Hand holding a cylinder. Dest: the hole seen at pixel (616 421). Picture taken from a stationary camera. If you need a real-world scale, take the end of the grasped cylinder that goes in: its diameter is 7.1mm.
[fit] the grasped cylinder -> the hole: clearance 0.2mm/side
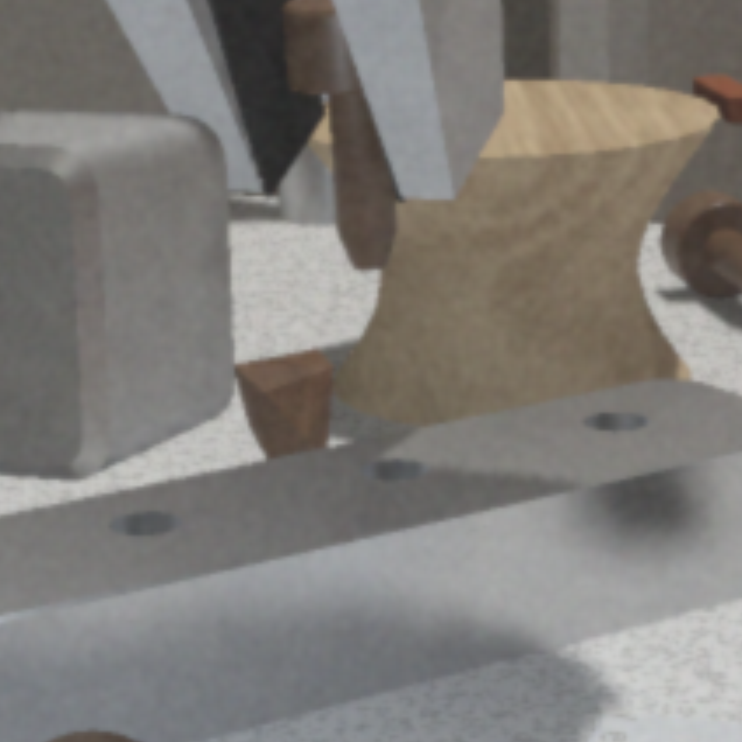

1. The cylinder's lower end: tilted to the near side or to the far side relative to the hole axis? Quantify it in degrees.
1 deg to the far side

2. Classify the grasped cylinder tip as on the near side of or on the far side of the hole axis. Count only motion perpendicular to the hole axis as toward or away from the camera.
Far side

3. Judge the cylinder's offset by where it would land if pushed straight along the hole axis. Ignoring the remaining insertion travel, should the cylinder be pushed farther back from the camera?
No.
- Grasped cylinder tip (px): (369, 266)
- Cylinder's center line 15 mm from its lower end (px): (361, 141)
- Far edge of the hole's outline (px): (614, 412)
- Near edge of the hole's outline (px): (617, 431)
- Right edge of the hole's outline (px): (649, 420)
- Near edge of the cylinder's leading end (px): (369, 270)
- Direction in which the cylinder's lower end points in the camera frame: [0.05, 0.96, 0.28]
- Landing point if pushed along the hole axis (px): (374, 392)
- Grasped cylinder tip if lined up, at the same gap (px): (614, 290)
